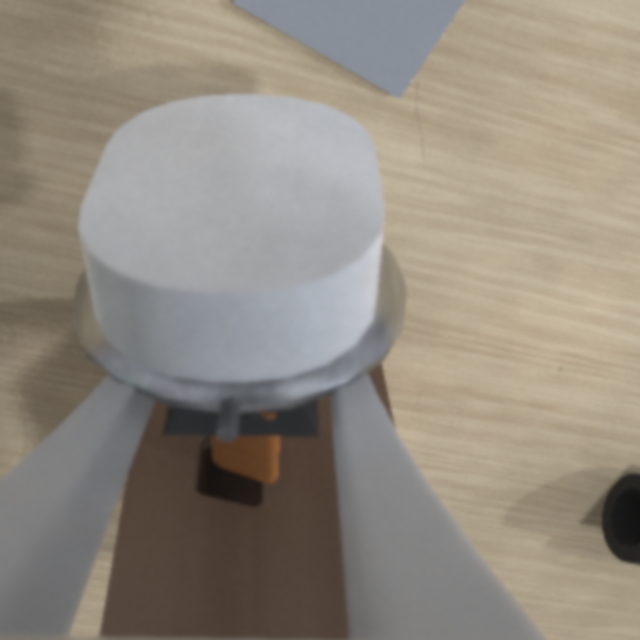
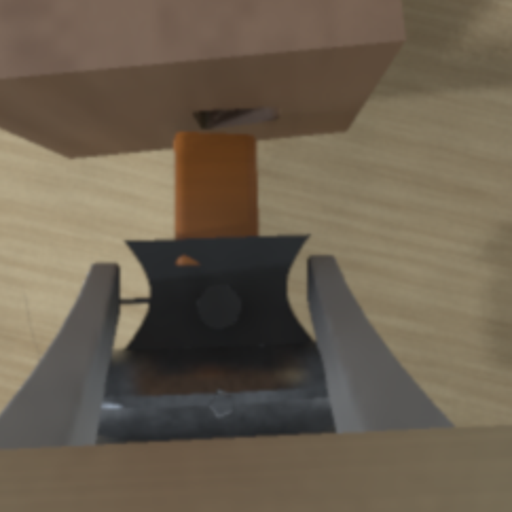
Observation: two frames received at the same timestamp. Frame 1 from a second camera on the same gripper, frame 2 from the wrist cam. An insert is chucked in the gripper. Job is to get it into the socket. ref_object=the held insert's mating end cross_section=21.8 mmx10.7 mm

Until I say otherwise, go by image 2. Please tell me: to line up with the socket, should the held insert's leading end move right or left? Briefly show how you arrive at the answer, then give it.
Tip at (215, 143), socket at (238, 117)
Gap along the axis ≈ 2.9 mm
Pushed straight in, it lands at (213, 121)
Its miss has a component of 24.5 px left
Scale that way ≈ 7.39 px/mm
Offset = 24.5 / 7.39 = 3.3 mm
=> right

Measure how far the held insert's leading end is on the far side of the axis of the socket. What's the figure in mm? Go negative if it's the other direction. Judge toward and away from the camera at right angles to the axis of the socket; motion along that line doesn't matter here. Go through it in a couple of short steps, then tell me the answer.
Image 2: tip at (215, 143), socket at (238, 117)
Image 1: tip at (247, 434), socket at (229, 457)
Let g be the gap along the axis, d the offset away from image 2's camera, and s the offset to the right in image 2
s ≈ -3.3 mm
In image 2 it looks 3.2 mm out along the axis: 0.99 g + 0.12 d = 3.2
In image 1 it looks 3.3 mm out along the axis: 0.7 g + 0.71 d + 0.12 s = 3.3
Solving: g = 3.0 mm, d = 2.3 mm
=> 2.3

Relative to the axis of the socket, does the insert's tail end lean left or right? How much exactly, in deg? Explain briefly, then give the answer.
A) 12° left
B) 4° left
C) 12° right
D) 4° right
Tip at (215, 143)
30 mm back along its center line: (220, 375)
If it were straight, that would be at (235, 373)
The difference has a component of 14.9 px left
At about 7.73 px/mm, that's 14.9 / 7.73 = 1.9 mm
Its tail end leans asin(1.9 / 30) = 4° that way, so its tip points right
=> B

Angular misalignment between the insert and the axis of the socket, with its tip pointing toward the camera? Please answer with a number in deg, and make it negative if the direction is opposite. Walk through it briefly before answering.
If it were straight, the insert would be seen about 85° from end-on
It's seen about 81° from end-on
Its tail end leans 85 - 81 = 4° toward the camera, so its tip points away from the camera
=> -4

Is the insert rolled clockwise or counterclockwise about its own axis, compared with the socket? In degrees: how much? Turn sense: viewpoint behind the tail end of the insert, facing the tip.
clockwise, 3°
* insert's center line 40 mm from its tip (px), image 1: (239, 236)
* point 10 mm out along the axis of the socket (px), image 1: (222, 414)
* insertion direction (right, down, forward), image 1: [0.06, 0.80, 0.60]
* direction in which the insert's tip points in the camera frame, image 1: [-0.01, 0.77, 0.64]
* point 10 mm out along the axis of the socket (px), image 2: (244, 192)
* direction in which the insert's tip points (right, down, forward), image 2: [-0.04, -0.97, 0.26]
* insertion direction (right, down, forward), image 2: [-0.10, -0.97, 0.20]
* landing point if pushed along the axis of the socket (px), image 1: (249, 446)

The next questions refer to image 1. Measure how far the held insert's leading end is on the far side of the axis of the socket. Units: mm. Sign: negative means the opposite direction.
1.8

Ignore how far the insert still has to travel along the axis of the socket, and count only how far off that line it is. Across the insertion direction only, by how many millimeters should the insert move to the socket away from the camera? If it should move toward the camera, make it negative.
-1.8 mm

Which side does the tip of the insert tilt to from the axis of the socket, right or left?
left

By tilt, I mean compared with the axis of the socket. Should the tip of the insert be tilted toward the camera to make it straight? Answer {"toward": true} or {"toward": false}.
{"toward": true}

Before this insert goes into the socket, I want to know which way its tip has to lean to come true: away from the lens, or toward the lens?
Toward the lens
